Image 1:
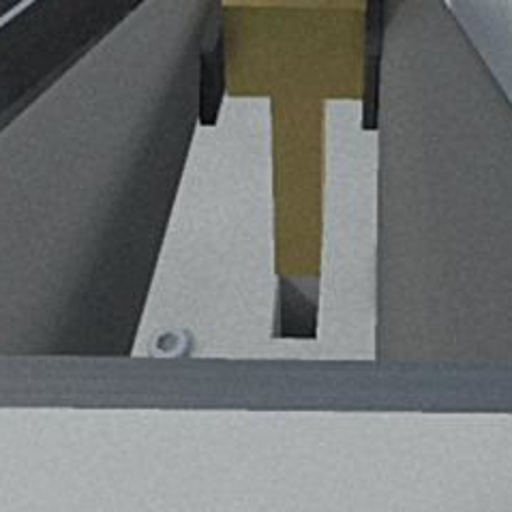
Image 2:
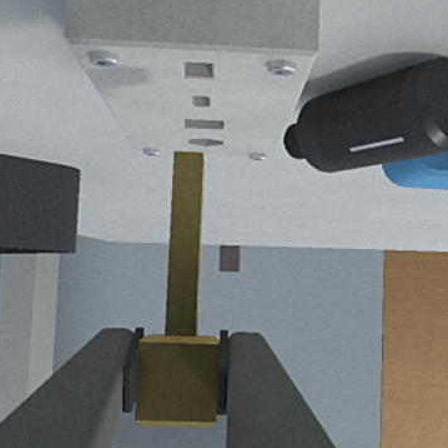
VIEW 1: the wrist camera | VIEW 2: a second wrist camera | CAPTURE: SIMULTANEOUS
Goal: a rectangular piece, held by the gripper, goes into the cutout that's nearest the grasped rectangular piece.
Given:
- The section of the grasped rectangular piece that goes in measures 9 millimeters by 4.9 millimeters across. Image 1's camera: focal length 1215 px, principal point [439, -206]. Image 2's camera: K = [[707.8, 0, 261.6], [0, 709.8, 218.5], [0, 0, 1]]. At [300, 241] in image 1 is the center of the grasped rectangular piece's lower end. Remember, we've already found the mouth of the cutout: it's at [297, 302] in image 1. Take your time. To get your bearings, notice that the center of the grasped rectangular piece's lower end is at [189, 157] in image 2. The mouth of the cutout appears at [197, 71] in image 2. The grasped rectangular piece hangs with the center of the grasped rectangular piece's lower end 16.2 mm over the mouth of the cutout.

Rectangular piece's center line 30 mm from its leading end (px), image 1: [299, 56]
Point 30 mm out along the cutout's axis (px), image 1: [297, 133]
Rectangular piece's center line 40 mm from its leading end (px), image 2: [178, 396]
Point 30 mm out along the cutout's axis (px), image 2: [190, 239]
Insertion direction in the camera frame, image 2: [0.03, -0.99, 0.10]
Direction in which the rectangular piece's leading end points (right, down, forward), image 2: [0.03, -0.99, 0.14]
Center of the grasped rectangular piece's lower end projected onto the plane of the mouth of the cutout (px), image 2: [194, 65]
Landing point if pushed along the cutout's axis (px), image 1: [300, 327]

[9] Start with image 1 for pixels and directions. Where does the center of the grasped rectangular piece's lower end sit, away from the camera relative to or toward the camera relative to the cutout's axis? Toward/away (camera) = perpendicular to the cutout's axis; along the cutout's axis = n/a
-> Toward

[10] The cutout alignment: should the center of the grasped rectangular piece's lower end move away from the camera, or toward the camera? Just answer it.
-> Away

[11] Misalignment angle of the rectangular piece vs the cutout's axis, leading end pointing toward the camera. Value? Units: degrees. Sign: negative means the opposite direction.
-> -2

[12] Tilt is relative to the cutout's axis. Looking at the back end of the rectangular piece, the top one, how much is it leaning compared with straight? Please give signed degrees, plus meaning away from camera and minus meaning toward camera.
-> -2°
